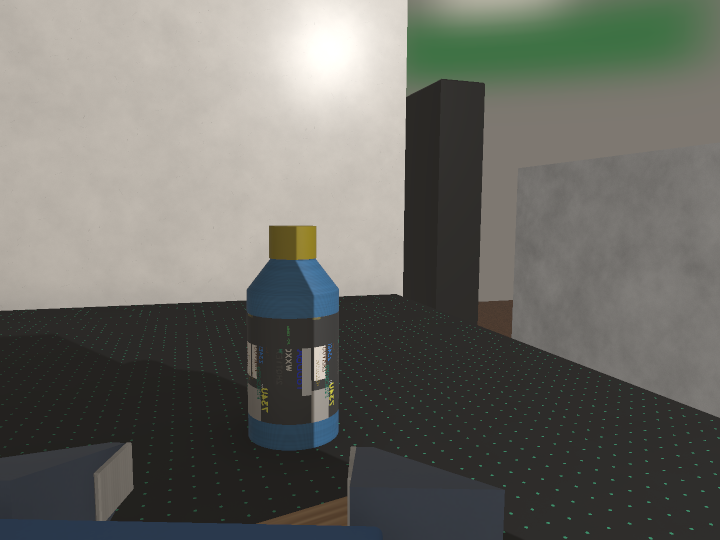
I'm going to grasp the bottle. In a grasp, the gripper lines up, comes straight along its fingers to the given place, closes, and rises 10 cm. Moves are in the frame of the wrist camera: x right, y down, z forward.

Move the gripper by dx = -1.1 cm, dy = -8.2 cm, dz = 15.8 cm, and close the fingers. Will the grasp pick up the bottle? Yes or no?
No
